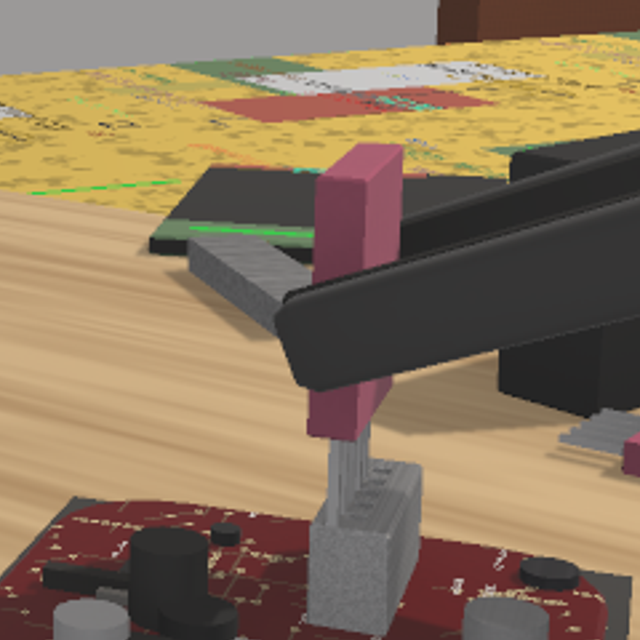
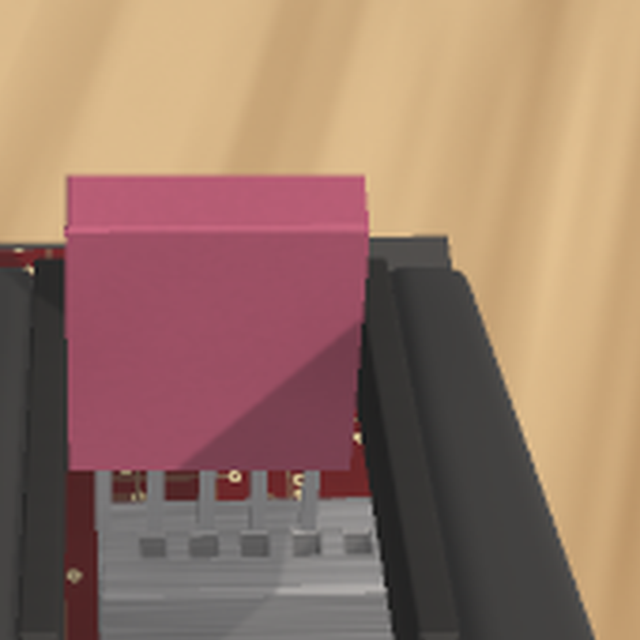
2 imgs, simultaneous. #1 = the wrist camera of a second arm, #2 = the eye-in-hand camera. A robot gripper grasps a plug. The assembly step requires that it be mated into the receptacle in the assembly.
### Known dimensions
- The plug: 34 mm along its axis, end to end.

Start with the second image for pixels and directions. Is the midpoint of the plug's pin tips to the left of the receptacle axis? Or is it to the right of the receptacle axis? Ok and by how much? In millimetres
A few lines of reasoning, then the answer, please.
Tip at (205, 524), receptacle at (255, 543)
Gap along the axis ≈ 0.2 mm
Pushed straight in, it lands at (205, 525)
Its miss has a component of 50.2 px left
Scale that way ≈ 14.65 px/mm
Offset = 50.2 / 14.65 = 3.4 mm
So: 3.4 mm left

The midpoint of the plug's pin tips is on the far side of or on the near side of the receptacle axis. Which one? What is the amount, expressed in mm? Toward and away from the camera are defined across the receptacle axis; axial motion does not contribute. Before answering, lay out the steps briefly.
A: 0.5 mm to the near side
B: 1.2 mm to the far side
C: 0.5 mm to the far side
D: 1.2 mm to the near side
The second image: tip at (205, 524), receptacle at (255, 543)
The first image: tip at (347, 500), receptacle at (368, 492)
Let g be the gap along the axis, d the offset away from the second image's camera, and s the offset to the right in the second image
s ≈ -3.4 mm
In the second image it looks 1.0 mm out along the axis: 0.55 g + 0.83 d + 0.01 s = 1.0
In the first image it looks -0.9 mm out along the axis: 0.94 g + 0.08 d + 0.33 s = -0.9
Solving: g = 0.1 mm, d = 1.2 mm
So: B

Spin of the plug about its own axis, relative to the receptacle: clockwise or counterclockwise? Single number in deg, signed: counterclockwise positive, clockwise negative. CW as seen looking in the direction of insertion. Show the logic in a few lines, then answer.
Across its tip, its midline runs from (96, 524) to (315, 524)
Matched to the receptacle, that would run from (96, 526) to (315, 522)
So it's rolled about 1° clockwise
So: -1
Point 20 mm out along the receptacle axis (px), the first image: (377, 296)
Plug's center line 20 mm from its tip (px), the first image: (355, 301)
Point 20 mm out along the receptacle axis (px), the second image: (264, 360)
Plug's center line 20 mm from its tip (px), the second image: (211, 341)
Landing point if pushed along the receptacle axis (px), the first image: (347, 501)

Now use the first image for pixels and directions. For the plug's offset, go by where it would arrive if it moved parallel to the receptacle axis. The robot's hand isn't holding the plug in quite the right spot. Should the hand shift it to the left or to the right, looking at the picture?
It should shift it to the right.
